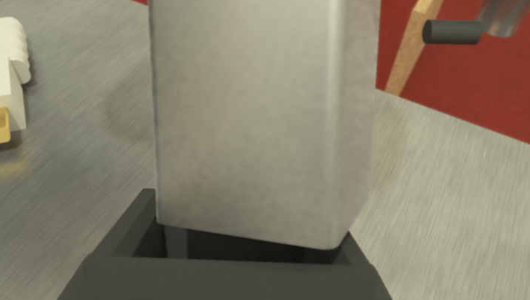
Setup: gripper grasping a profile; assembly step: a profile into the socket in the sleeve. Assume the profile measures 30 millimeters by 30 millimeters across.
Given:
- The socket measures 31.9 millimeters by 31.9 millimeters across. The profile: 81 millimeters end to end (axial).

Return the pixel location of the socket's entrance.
(234, 221)

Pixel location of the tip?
(271, 208)

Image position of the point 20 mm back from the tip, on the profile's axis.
(272, 95)

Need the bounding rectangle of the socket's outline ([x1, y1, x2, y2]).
[127, 195, 336, 259]

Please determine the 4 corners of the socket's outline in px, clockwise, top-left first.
(162, 195), (307, 201), (336, 259), (127, 251)

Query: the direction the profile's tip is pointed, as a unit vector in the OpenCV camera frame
[-0.01, 0.98, 0.22]

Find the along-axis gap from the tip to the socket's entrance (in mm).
4 mm

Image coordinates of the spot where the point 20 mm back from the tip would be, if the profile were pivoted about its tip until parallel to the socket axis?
(278, 95)

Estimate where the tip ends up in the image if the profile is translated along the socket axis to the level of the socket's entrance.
(269, 228)

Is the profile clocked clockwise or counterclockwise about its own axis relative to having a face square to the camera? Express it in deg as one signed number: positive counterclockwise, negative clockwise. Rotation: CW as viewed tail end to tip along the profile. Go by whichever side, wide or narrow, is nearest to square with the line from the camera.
-20.5

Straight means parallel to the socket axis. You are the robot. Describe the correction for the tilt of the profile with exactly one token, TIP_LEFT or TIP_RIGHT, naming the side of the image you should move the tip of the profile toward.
TIP_LEFT

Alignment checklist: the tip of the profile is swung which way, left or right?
right

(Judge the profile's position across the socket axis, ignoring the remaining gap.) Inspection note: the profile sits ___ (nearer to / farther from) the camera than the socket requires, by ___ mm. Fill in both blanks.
Nearer to, 3 mm

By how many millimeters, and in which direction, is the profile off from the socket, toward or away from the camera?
3 mm toward the camera

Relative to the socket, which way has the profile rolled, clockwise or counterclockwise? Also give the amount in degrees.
clockwise, 24.2 degrees

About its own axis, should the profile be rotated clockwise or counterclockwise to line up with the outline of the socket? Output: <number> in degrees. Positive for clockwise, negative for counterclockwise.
-24.2

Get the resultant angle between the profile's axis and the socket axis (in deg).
2.7 degrees
